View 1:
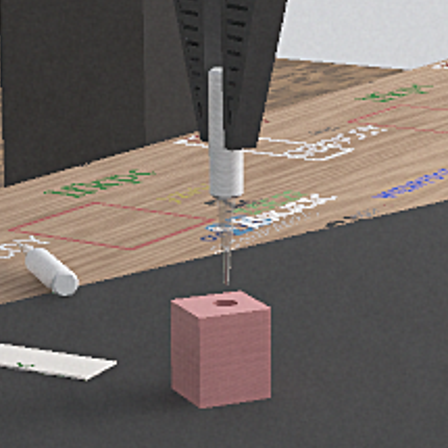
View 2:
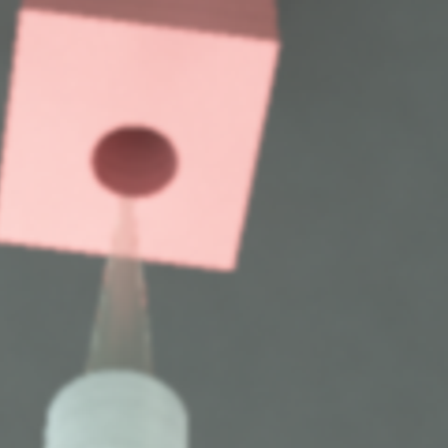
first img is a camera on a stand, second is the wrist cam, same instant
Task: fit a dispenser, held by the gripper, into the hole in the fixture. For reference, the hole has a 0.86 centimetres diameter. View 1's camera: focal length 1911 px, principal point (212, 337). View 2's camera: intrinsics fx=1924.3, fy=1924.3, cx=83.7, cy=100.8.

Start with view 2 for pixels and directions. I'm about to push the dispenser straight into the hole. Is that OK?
Yes. It's lined up and straight, so guide it straight in.
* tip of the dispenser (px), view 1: (226, 284)
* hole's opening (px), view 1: (224, 303)
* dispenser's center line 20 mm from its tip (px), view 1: (226, 226)
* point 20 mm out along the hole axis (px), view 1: (224, 245)
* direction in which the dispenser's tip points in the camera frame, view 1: [0.01, 0.96, 0.29]
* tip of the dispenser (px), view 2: (126, 203)
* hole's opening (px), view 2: (134, 162)
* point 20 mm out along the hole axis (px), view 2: (130, 285)
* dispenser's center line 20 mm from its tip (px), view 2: (121, 335)
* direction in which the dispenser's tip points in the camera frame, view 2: [0.04, -0.52, 0.85]
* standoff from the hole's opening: 6.7 mm
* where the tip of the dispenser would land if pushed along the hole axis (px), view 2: (128, 164)
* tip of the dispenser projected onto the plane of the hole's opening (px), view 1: (226, 303)

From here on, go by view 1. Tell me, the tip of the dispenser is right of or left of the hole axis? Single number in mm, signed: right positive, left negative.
0.6

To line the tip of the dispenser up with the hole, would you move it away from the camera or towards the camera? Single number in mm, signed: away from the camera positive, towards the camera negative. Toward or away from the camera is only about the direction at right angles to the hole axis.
0.3
